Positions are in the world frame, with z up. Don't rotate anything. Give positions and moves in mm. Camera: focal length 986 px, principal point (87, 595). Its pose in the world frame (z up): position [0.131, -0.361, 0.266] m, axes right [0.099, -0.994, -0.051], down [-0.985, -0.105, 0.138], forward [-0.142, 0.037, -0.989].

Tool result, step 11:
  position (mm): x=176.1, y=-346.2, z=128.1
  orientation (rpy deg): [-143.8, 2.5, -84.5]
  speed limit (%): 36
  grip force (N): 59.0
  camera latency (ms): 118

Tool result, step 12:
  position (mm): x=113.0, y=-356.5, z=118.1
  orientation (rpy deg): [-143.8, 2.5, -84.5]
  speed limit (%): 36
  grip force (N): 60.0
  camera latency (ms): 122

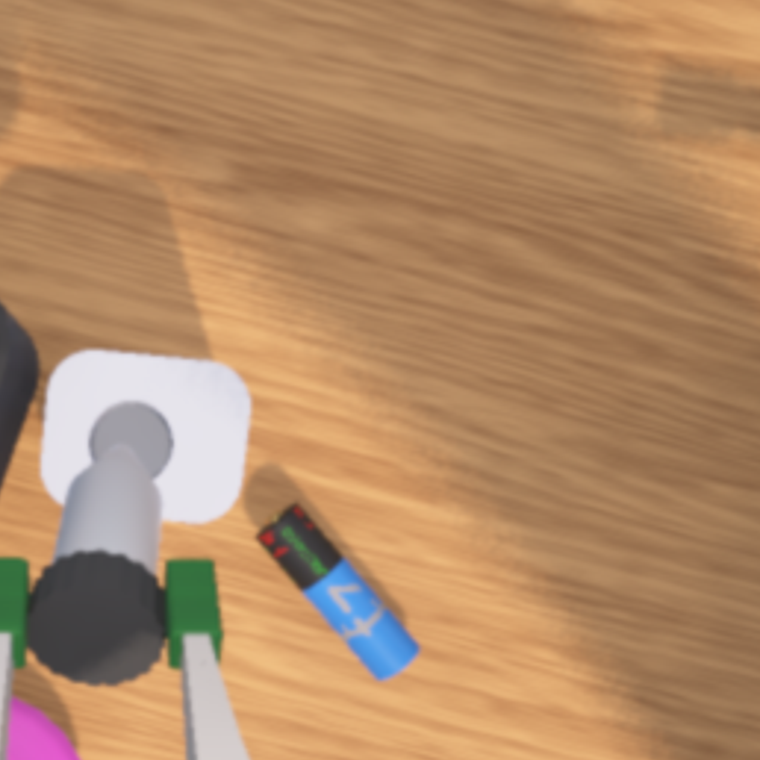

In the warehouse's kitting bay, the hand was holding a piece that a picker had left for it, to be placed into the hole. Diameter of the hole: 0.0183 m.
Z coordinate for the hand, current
118.1

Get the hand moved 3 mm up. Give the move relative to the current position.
x=0.0, y=0.0, z=3.0

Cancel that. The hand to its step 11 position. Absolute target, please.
x=176.1, y=-346.2, z=128.1
